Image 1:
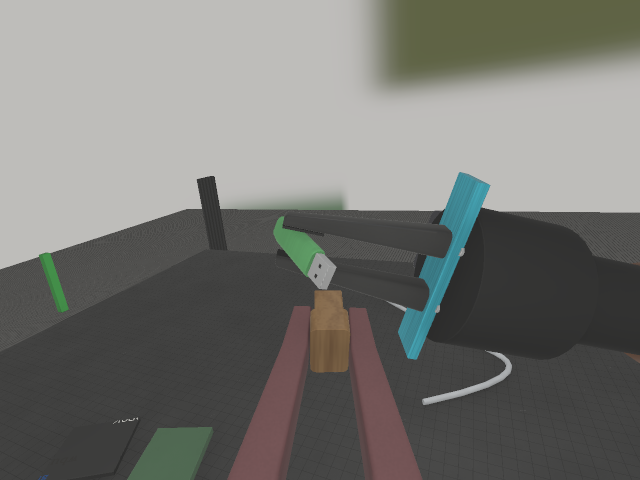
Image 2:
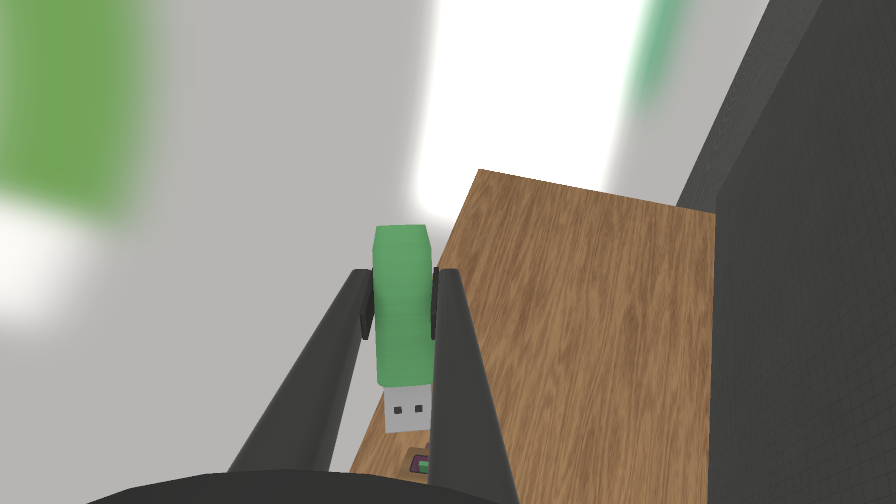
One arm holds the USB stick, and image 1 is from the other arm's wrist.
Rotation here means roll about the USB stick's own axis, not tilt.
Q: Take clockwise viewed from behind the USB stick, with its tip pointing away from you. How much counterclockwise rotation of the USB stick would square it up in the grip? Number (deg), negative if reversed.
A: -9
